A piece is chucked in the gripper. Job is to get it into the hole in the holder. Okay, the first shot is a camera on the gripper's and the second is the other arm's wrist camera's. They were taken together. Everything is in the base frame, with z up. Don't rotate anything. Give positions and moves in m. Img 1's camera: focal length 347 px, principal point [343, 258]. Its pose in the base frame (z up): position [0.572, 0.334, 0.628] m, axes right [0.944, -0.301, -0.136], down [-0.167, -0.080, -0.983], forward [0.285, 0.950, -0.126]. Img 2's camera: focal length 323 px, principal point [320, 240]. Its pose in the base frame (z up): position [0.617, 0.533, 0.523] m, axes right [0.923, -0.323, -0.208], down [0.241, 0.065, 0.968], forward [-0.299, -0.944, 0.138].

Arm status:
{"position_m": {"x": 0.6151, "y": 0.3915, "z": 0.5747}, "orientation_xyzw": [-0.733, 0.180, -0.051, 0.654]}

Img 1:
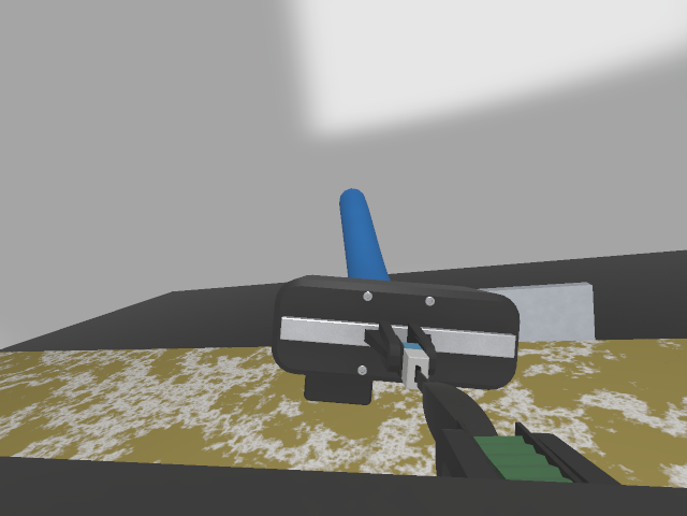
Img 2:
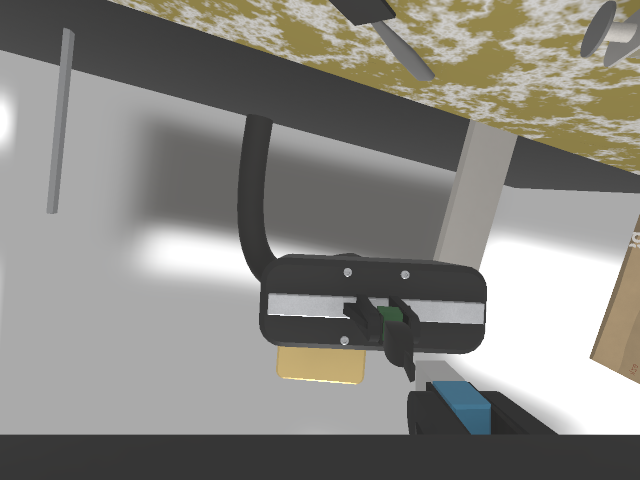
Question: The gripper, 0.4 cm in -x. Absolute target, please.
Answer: {"x": 0.6111, "y": 0.3915, "z": 0.5747}
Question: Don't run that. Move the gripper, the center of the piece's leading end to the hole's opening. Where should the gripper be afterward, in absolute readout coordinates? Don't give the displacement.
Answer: {"x": 0.6191, "y": 0.4000, "z": 0.5715}
